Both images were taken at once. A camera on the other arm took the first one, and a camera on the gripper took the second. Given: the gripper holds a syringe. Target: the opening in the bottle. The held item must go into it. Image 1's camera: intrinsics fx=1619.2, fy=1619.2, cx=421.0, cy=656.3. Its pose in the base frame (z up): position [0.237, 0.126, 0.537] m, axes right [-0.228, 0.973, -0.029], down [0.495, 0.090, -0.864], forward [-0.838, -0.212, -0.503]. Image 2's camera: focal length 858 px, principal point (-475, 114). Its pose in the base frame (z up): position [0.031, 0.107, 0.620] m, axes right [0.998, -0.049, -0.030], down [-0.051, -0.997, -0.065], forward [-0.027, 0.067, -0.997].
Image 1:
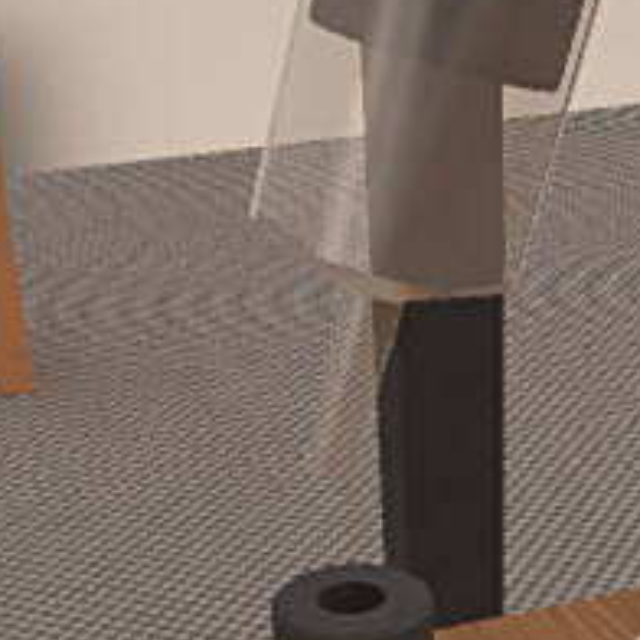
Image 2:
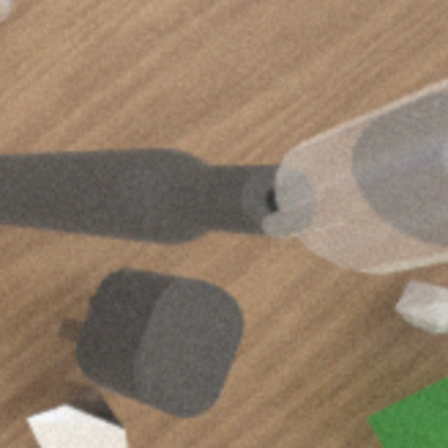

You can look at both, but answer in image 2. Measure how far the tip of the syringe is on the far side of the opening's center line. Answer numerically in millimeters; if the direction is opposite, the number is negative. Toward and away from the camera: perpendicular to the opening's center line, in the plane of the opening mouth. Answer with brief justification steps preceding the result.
Image 2: tip at (276, 226), opening at (281, 200)
Image 1: tip at (326, 470), opening at (351, 597)
Let g be the gap along the axis, d the offset away from image 2's camera, and s the offset downward in image 2
s ≈ 3.9 mm
In image 2 it looks -0.6 mm out along the axis: 0.64 g + 0.77 d - 0.01 s = -0.6
In image 1 it looks 9.0 mm out along the axis: 0.88 g - 0.43 d + 0.18 s = 9.0
Solving: g = 6.5 mm, d = -6.1 mm
=> -6.1
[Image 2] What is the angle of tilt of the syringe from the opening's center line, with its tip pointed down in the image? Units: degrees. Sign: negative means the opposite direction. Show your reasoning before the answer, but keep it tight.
Tip at (276, 226)
20 mm back along its center line: (379, 194)
If it were straight, that would be at (414, 237)
The difference has a component of 41.0 px up in the image
At about 8.21 px/mm, that's 41.0 / 8.21 = 5.0 mm
Its rear end leans asin(5.0 / 20) = 14° that way, so its tip points down in the image
=> +14
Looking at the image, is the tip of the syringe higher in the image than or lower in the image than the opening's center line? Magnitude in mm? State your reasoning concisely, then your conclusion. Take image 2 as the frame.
Tip at (276, 226), opening at (281, 200)
Gap along the axis ≈ 6.5 mm
Pushed straight in, it lands at (240, 224)
Its miss has a component of 25.5 px down in the image
Scale that way ≈ 6.6 px/mm
Offset = 25.5 / 6.6 = 3.9 mm
=> lower, 3.9 mm
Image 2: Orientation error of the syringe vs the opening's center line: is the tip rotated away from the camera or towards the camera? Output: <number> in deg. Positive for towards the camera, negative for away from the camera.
-10
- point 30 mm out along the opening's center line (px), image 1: (325, 151)
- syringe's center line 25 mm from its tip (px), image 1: (419, 111)
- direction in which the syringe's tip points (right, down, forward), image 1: [-0.26, 0.87, 0.42]
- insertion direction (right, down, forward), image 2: [0.03, 0.07, 1.00]
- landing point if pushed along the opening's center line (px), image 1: (332, 552)
